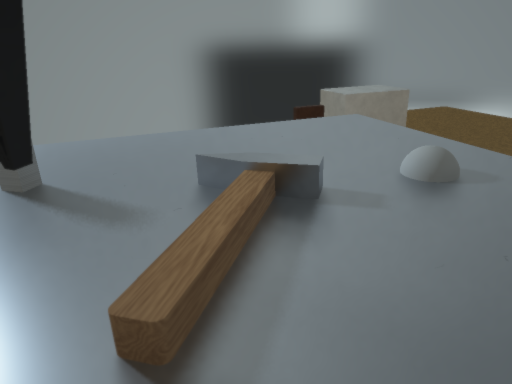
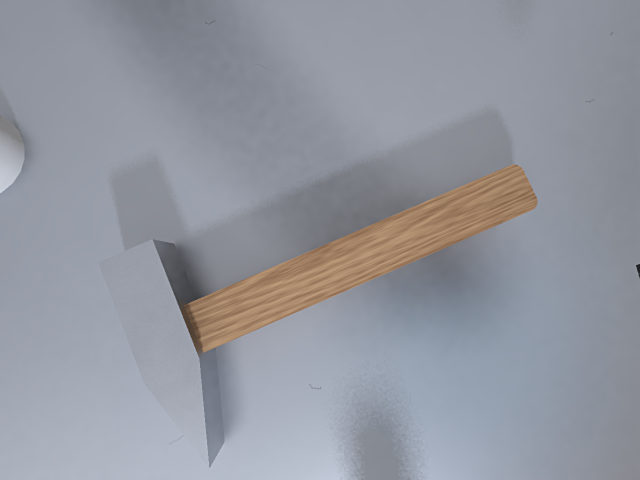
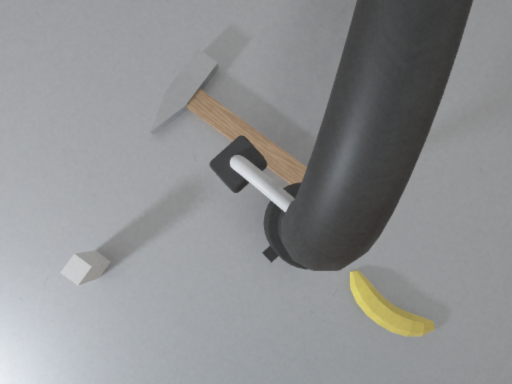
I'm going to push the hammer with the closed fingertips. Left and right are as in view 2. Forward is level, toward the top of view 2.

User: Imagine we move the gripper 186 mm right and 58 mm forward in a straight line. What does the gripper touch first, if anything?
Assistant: Nothing
